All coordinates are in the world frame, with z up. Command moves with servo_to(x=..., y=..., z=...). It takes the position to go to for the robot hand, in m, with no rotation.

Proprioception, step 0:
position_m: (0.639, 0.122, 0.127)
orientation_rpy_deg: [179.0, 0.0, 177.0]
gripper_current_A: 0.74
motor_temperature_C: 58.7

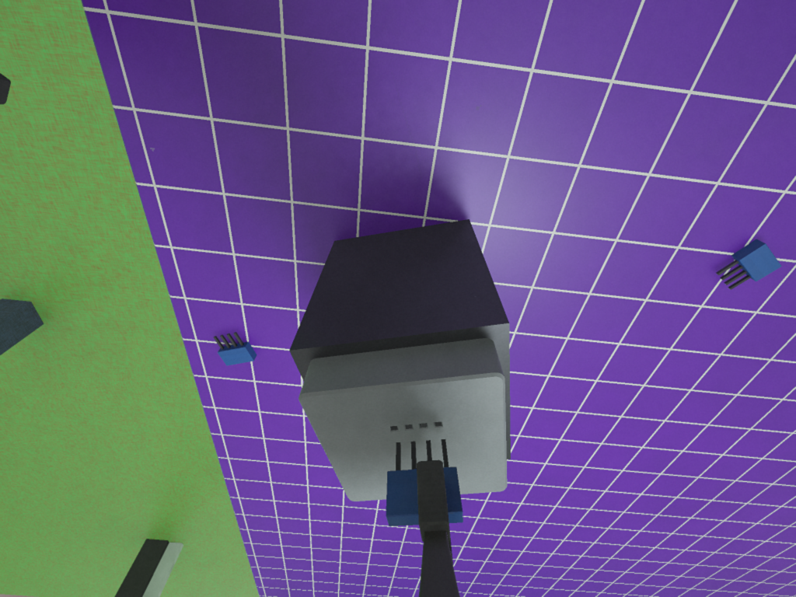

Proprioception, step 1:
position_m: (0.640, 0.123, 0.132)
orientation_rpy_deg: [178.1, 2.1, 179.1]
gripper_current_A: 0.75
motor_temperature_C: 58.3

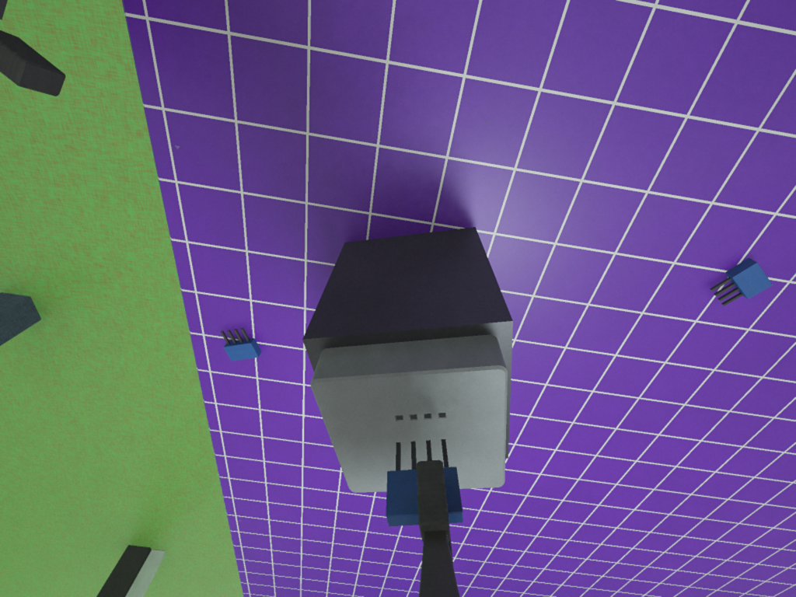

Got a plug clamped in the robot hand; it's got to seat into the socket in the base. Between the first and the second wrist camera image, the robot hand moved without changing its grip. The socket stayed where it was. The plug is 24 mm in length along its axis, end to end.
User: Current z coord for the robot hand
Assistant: 0.132 m

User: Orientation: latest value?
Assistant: [178.1, 2.1, 179.1]

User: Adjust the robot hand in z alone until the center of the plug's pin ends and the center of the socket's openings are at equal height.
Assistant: servo_to(x=0.640, y=0.123, z=0.123)

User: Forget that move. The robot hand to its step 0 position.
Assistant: servo_to(x=0.639, y=0.122, z=0.127)
